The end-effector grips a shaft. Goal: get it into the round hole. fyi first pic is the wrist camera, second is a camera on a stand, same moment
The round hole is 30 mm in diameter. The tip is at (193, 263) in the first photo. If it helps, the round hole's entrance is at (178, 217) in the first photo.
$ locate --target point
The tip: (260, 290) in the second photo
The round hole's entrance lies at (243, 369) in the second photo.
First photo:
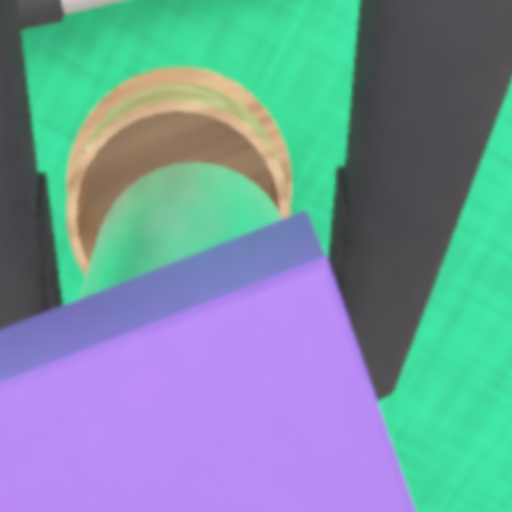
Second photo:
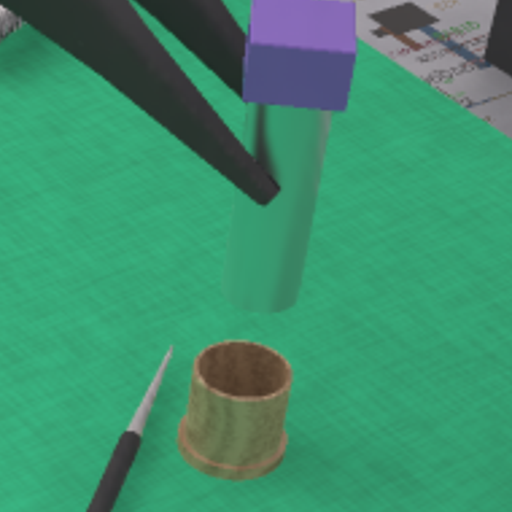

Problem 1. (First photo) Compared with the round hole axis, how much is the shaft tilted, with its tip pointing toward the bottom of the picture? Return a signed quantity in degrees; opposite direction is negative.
0
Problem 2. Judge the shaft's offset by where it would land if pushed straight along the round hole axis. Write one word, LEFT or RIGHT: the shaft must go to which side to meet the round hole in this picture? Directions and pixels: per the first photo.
LEFT
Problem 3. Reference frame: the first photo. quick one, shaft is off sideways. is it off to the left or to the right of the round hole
to the right
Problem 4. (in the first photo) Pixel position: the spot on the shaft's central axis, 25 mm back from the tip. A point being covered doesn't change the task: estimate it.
(193, 311)
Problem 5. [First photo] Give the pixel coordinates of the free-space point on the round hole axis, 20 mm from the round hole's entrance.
(177, 244)
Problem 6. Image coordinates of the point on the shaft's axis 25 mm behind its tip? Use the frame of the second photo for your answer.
(271, 221)
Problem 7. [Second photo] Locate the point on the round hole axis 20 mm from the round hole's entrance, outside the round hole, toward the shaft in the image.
(251, 319)
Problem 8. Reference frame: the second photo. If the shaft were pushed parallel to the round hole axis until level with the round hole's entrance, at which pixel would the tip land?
(247, 366)
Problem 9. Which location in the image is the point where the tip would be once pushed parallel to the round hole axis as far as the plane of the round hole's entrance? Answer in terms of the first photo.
(192, 221)
